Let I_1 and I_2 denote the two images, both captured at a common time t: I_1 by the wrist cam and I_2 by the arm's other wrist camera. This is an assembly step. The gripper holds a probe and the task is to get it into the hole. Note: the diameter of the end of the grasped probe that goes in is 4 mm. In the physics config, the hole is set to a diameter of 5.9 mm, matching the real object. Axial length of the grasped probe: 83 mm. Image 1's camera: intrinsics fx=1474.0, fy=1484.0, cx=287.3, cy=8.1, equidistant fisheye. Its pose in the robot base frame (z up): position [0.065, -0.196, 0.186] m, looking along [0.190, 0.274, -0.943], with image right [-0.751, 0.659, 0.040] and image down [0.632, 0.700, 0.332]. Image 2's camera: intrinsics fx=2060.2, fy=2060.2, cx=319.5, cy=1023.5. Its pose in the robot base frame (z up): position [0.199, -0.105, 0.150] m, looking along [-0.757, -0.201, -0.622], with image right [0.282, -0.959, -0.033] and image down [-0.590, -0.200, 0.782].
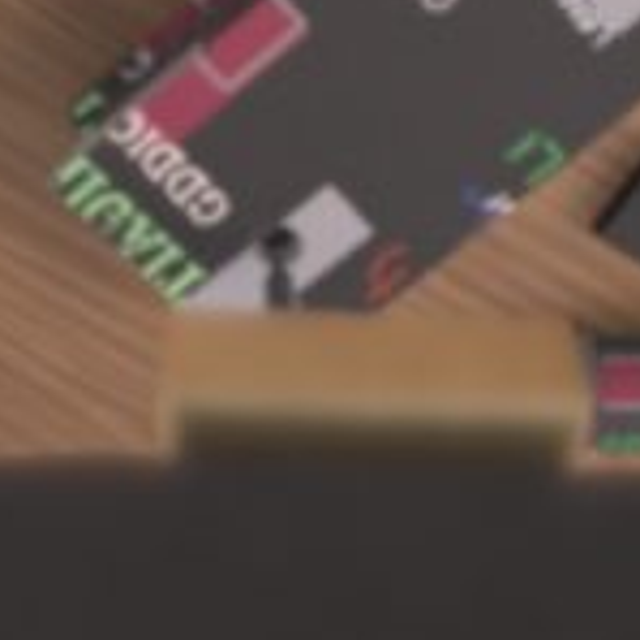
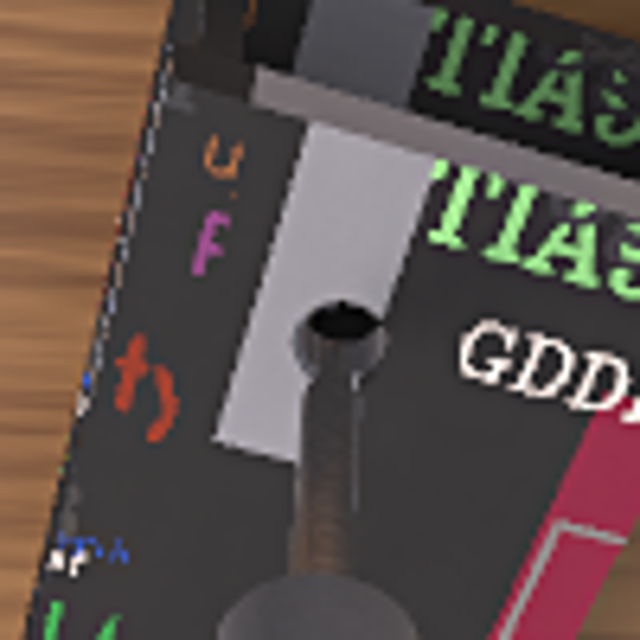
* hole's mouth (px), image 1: [275, 247]
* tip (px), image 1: [277, 260]
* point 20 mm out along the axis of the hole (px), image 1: [281, 332]
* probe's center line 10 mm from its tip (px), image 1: [280, 301]
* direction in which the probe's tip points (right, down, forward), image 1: [-0.04, -0.33, 0.94]
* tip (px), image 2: [333, 351]
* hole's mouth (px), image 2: [342, 344]
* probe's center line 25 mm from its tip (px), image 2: [321, 589]
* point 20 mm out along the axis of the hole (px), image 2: [334, 527]
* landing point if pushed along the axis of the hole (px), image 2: [334, 336]
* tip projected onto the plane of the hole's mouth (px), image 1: [277, 253]
